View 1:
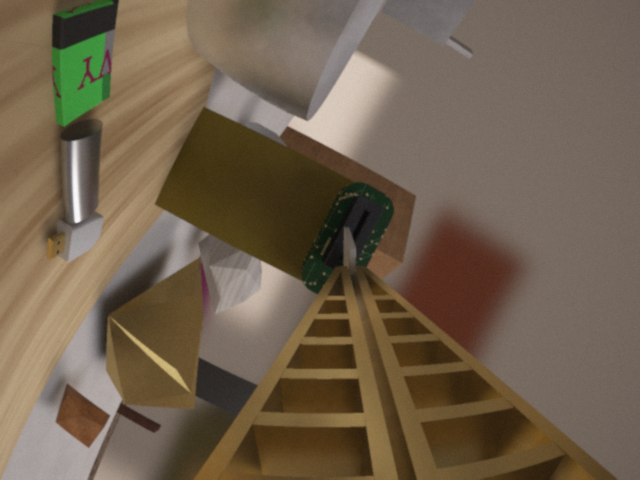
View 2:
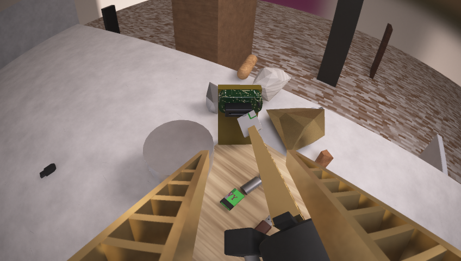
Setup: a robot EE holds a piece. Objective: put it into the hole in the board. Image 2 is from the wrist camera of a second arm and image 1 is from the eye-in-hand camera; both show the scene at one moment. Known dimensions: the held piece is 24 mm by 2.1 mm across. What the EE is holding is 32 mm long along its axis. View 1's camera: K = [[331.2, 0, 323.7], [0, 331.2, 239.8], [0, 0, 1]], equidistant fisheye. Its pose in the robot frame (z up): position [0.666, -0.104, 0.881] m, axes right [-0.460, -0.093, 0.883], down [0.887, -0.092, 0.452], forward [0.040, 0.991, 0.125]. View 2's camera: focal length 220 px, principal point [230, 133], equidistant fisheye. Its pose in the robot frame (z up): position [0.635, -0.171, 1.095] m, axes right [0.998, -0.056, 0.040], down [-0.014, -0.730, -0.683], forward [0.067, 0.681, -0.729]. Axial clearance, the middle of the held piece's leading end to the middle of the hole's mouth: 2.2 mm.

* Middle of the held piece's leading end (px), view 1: [345, 254]
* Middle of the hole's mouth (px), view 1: [354, 236]
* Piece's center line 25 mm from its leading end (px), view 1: [350, 275]
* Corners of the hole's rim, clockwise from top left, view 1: [364, 209], [369, 212], [344, 262], [339, 259]
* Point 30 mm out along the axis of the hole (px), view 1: [370, 243]
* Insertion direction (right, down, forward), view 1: [-0.09, -0.09, 0.99]
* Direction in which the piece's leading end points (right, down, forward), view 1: [0.00, -0.26, 0.97]
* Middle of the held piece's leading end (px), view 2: [245, 114]
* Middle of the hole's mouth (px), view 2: [238, 113]
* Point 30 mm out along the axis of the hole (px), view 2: [240, 130]
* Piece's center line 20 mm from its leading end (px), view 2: [250, 125]
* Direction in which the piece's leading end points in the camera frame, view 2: [-0.24, -0.72, 0.65]
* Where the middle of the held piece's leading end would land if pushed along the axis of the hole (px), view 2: [245, 113]
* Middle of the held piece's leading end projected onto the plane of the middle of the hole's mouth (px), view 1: [345, 253]

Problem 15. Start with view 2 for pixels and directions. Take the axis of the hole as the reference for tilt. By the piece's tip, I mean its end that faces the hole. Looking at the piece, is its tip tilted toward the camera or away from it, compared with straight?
toward

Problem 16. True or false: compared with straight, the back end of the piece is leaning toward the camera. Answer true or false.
false

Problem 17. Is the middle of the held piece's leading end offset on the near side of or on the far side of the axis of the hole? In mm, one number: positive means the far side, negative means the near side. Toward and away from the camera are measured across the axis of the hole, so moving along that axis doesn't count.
2

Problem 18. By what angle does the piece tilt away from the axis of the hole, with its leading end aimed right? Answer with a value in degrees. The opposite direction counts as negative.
-11

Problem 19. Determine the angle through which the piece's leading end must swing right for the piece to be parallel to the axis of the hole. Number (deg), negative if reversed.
11

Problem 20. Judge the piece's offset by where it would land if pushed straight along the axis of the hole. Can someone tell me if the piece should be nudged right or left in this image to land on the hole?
It should be nudged left.

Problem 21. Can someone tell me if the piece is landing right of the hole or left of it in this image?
It's landing right of it.

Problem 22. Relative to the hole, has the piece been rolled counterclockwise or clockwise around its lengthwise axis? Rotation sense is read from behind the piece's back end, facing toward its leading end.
Counterclockwise

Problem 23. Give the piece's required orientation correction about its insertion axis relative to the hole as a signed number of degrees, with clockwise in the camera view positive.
28°

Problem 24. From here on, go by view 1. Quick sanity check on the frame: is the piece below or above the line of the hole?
Below

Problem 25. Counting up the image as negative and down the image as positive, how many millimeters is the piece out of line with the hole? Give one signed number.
+8 mm
